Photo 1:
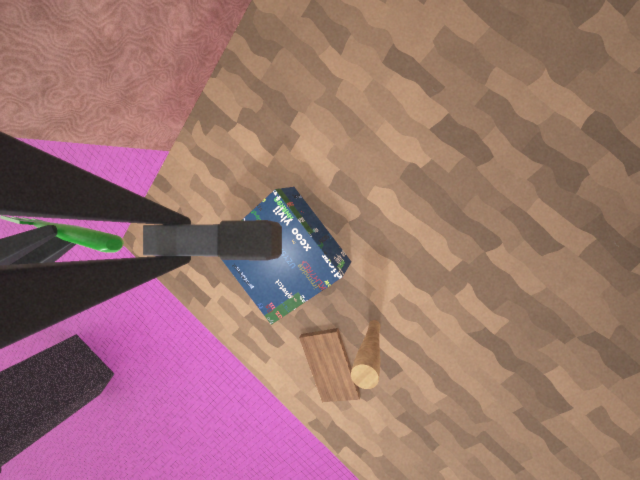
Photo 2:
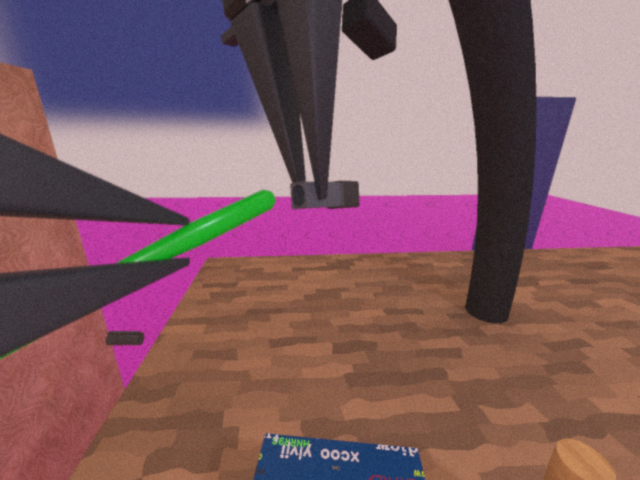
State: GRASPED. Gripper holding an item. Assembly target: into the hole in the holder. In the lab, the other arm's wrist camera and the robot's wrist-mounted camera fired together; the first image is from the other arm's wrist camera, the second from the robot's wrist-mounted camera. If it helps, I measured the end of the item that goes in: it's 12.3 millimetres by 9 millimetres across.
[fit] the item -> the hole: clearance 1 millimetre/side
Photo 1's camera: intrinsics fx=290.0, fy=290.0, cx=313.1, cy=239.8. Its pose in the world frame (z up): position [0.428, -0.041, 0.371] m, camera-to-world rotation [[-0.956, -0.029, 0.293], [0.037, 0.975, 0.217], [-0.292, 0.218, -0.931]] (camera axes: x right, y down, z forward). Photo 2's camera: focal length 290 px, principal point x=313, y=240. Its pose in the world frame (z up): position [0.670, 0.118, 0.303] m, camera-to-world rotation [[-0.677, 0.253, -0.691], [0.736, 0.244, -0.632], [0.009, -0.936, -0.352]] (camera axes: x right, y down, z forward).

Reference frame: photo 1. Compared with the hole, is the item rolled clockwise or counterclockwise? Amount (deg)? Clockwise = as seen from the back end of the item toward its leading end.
Counterclockwise, 2°
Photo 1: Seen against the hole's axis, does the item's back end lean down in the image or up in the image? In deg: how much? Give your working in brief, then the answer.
Leading end at x=114, y=244
50 mm back along its center line: x=70, y=232
If it were straight, that would be at x=30, y=244
The difference has a component of 12.3 px up in the image
At about 1.81 px/mm, that's 12.3 / 1.81 = 6.8 mm
Its back end leans asin(6.8 / 50) = 8° that way, so its leading end points down in the image
Answer: Up, 8°
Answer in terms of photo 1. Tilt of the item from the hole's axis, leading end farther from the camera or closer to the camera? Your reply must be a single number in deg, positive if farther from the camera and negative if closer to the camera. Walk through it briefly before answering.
Leading end at x=114, y=244
50 mm back along its center line: x=70, y=232
If it were straight, that would be at x=30, y=244
The difference has a component of 33.4 px farther from the camera
At about 1.92 px/mm, that's 33.4 / 1.92 = 17.4 mm
Its back end leans asin(17.4 / 50) = 20° that way, so its leading end points closer to the camera
Answer: -20
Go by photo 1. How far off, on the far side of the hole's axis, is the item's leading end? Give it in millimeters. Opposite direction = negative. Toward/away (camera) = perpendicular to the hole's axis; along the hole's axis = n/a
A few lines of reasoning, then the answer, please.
Photo 1: leading end at x=114, y=244, hole at x=156, y=240
Photo 2: leading end at x=272, y=196, hole at x=298, y=195
Let g be the gap along the axis, d the offset away from photo 1's camera, and s the offset downward in photo 1
s ≈ 2.1 mm
In photo 1 it looks 18.2 mm out along the axis: 0.79 g - 0.62 d + 0.01 s = 18.2
In photo 2 it looks 0.4 mm across the axis (down is positive): 1.0 d - 0.07 s = 0.4
Solving: g = 23.4 mm, d = 0.5 mm
Answer: 0.5
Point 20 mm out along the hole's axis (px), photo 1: x=119, y=240
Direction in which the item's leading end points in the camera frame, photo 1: [0.86, 0.13, -0.50]
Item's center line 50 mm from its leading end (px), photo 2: x=192, y=235
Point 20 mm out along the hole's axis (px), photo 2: x=274, y=196
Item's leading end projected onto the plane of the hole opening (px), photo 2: x=300, y=196
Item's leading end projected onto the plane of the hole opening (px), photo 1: x=157, y=244
